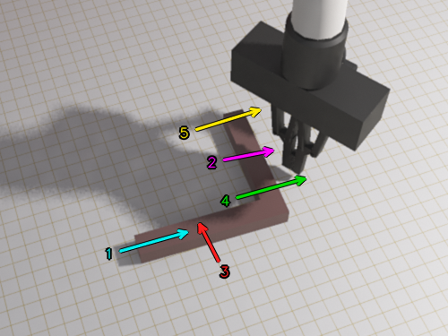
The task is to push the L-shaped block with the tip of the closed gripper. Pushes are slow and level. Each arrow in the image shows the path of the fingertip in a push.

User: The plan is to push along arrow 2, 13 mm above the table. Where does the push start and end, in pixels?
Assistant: From [224, 159] to [271, 150]

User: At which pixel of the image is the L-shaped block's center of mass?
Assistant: [229, 196]

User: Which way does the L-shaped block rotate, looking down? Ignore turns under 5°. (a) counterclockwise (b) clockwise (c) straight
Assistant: b
